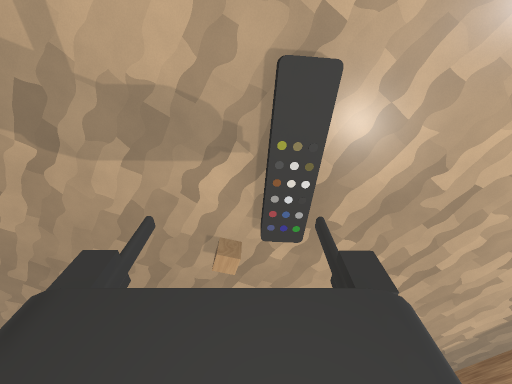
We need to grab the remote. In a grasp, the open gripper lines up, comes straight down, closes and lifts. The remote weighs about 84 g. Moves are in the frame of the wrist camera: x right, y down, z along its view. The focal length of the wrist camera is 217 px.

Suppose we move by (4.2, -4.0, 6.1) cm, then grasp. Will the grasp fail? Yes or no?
No

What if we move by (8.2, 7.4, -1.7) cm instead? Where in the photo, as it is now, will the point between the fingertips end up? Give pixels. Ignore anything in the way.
(400, 377)

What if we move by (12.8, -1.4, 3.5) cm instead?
(416, 195)
